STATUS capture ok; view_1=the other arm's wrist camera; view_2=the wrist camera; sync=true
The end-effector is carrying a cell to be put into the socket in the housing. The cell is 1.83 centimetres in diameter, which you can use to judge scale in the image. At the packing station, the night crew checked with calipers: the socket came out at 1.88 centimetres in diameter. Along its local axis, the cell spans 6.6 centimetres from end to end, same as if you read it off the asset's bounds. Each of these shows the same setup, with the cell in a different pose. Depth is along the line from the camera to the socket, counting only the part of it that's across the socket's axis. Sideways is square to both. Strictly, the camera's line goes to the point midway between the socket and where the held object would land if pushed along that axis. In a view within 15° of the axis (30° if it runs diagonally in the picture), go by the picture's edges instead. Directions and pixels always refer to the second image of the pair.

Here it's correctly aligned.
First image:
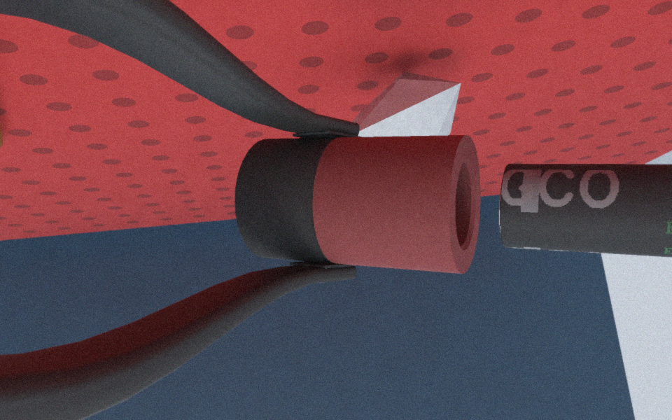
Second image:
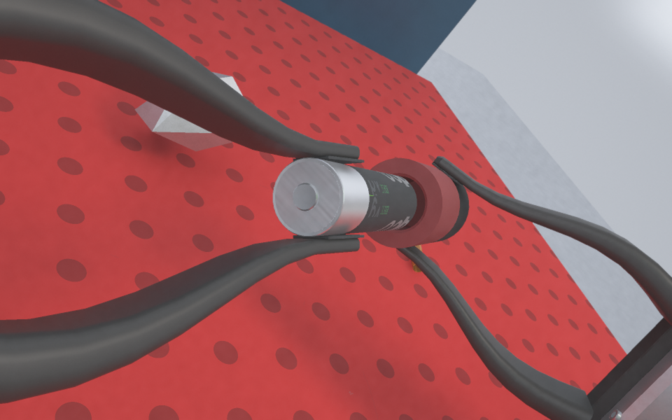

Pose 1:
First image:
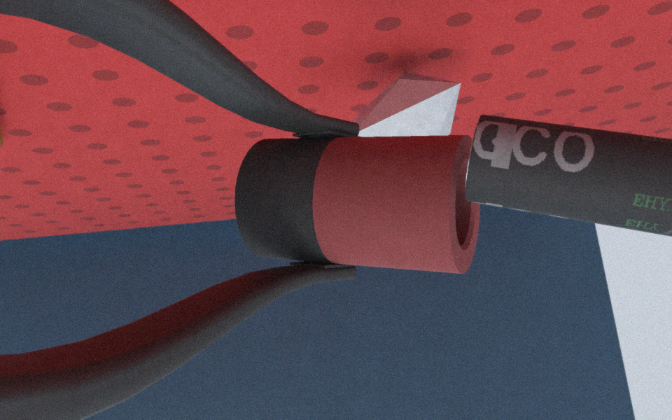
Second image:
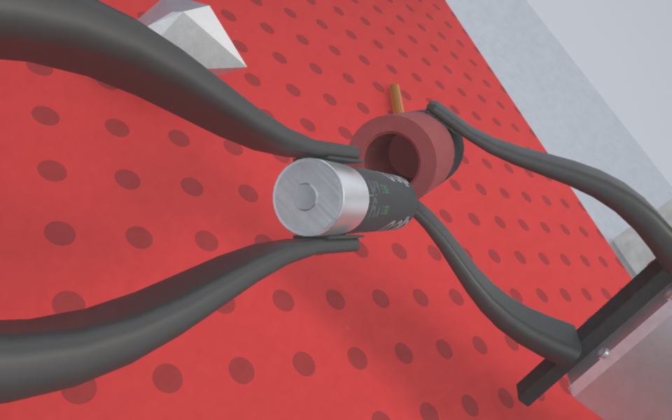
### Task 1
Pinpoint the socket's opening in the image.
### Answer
(390, 162)

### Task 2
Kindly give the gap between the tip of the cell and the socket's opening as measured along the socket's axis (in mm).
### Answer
3 mm

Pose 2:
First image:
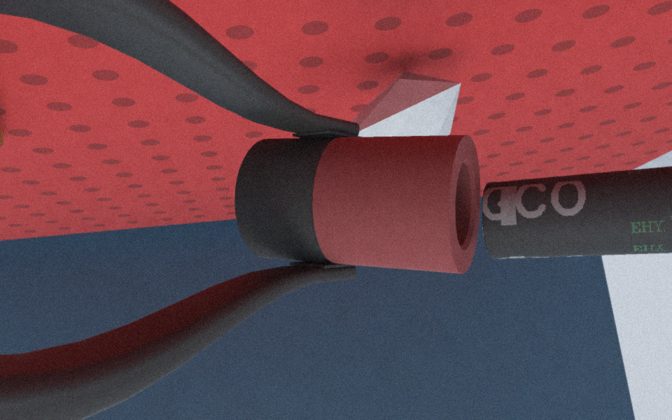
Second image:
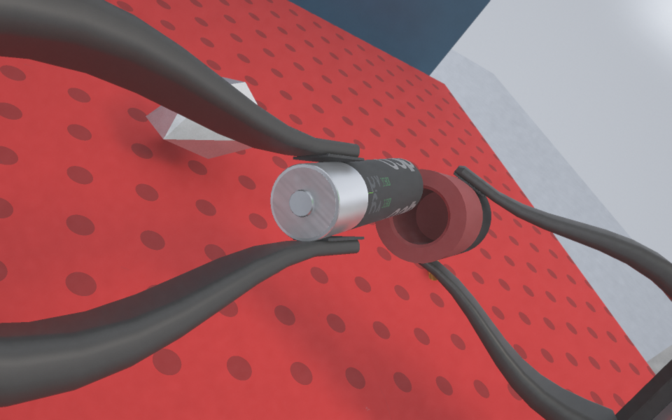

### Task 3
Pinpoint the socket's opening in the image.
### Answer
(419, 216)

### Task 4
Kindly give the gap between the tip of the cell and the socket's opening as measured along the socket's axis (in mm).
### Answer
3 mm
